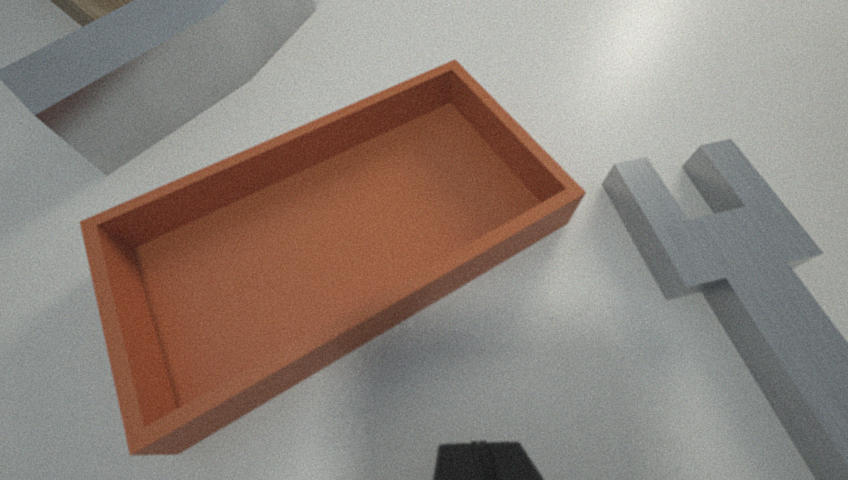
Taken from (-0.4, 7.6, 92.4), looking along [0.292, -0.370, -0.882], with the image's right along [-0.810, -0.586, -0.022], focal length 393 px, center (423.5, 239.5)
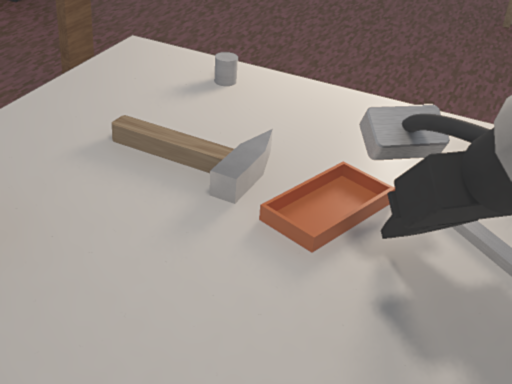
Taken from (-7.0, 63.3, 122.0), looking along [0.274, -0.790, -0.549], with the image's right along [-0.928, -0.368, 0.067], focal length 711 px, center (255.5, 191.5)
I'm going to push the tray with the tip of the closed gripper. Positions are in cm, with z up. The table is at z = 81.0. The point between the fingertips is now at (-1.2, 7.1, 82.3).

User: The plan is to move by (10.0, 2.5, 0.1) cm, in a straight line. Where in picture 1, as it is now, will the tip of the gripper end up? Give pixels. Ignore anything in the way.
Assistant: (118, 292)

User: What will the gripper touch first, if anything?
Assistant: The tray

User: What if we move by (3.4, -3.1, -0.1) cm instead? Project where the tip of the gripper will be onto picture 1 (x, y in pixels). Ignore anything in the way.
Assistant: (434, 272)

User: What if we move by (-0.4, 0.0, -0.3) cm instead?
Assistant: (490, 464)

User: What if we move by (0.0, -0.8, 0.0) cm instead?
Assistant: (496, 422)
